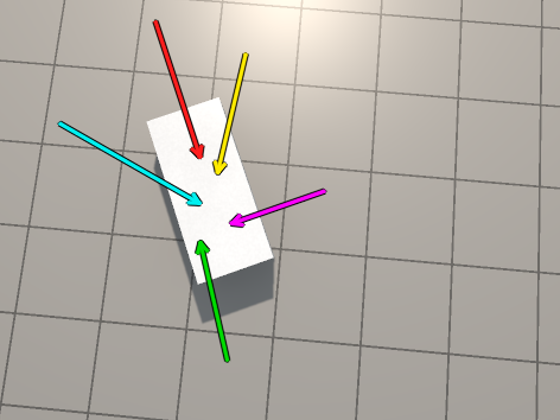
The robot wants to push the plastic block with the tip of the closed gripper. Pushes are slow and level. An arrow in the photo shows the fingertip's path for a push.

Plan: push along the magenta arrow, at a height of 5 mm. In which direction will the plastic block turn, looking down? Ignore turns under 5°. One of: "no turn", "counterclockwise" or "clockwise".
clockwise
